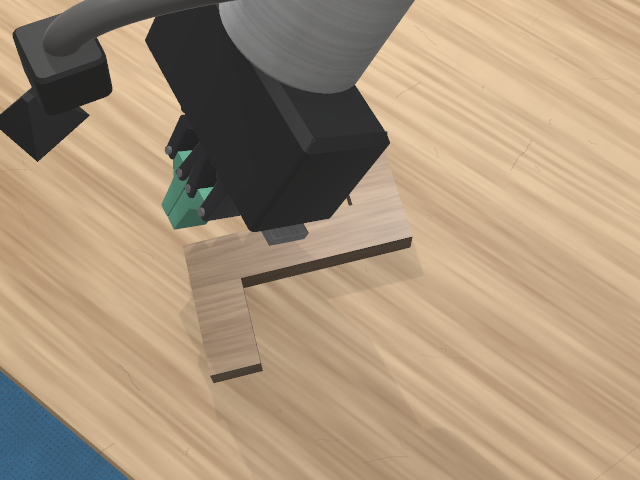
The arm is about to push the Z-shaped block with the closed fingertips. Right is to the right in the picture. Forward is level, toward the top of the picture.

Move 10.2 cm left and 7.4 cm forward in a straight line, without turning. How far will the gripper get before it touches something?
All the way
